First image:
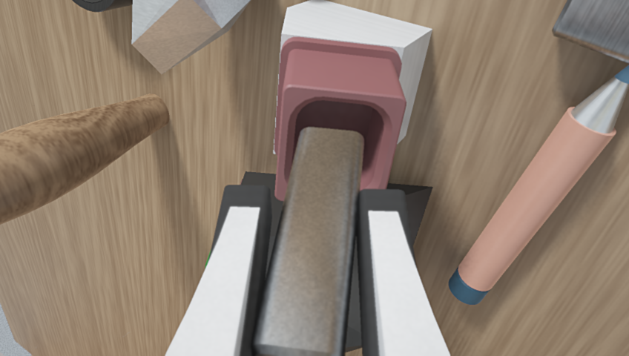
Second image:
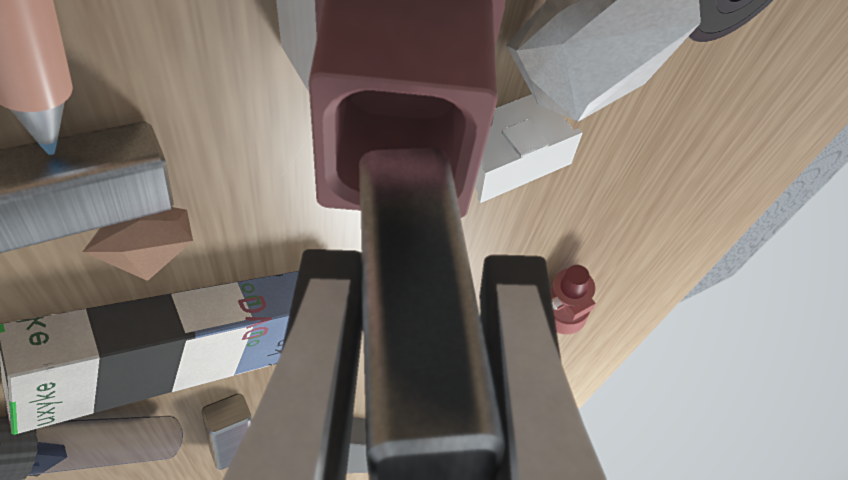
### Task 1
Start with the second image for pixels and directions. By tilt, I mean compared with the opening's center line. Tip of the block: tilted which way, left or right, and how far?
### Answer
6° to the left

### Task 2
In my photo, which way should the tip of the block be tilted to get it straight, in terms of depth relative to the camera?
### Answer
Toward the camera

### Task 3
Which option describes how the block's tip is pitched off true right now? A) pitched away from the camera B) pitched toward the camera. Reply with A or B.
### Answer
A

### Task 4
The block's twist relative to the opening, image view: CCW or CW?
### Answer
CCW

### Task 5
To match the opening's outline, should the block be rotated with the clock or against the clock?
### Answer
with

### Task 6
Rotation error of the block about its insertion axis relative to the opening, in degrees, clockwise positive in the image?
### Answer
-5

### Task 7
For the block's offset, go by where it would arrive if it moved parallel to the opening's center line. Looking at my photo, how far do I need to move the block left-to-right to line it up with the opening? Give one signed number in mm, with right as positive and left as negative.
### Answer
-1.5 mm

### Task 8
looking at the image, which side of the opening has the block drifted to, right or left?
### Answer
right

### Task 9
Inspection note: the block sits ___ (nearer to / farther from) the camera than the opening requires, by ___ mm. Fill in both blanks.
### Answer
Farther from, 2.1 mm
